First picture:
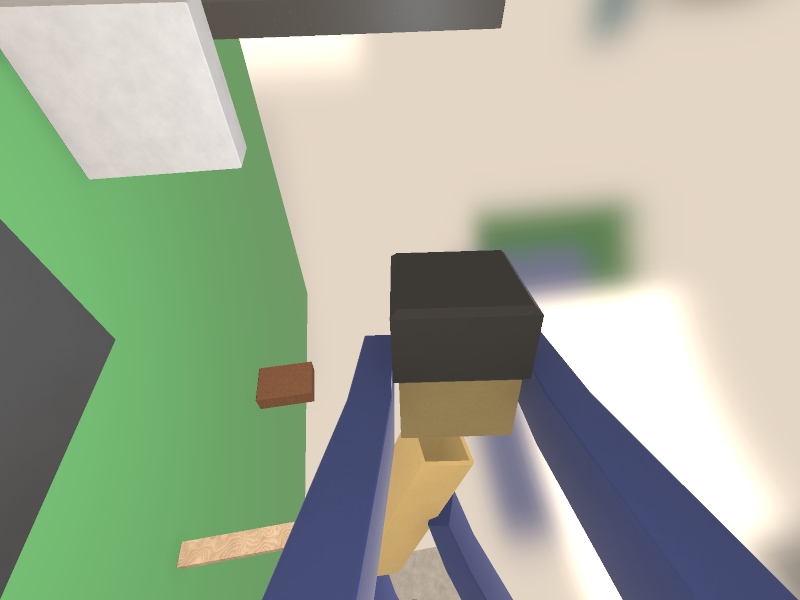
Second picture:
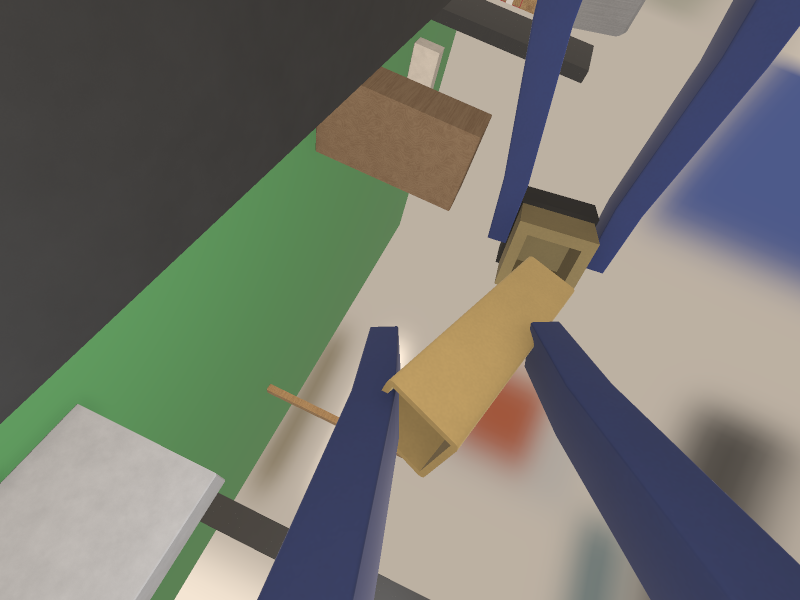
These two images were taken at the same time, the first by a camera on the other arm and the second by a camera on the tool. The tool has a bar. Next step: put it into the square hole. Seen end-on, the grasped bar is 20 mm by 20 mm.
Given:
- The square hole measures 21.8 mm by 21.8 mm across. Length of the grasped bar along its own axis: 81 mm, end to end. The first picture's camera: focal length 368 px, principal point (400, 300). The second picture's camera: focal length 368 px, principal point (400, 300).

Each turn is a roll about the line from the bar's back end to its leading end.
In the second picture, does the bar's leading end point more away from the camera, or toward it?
Away
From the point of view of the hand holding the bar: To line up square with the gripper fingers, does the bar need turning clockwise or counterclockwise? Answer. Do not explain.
Counterclockwise
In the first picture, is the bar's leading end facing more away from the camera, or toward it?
Toward
